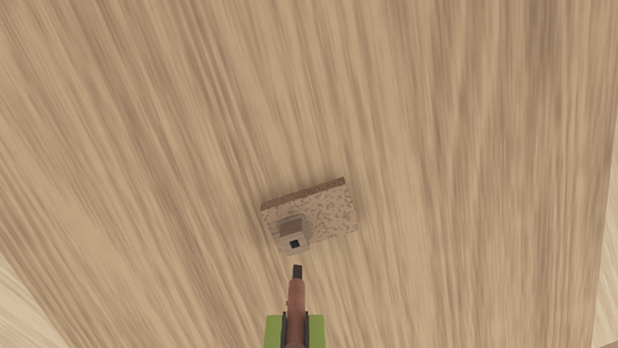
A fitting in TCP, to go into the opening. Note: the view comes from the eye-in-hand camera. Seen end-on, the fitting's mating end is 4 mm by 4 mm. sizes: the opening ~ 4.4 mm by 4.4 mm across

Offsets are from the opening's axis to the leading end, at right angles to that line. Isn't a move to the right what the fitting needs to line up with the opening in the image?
No
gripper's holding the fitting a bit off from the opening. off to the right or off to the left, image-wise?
to the right
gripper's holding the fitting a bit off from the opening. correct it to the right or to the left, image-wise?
to the left
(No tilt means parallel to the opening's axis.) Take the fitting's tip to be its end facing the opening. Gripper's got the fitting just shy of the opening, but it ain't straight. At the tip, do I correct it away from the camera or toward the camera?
Toward
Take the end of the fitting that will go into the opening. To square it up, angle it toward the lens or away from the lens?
Toward the lens
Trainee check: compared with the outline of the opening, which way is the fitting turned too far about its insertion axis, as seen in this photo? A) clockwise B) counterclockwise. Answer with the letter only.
A
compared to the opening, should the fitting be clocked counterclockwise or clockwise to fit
counterclockwise
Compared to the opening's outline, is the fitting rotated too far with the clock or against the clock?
with
